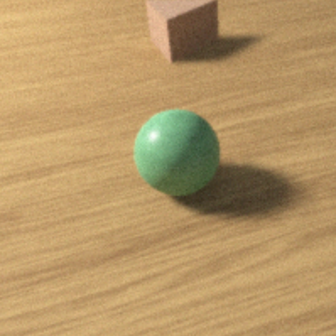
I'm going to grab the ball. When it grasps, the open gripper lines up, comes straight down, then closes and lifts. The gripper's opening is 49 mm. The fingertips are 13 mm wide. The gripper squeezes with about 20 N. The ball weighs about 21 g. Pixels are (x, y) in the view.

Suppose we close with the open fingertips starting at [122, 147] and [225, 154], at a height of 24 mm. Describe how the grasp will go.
It's held firmly, and lifts cleanly.
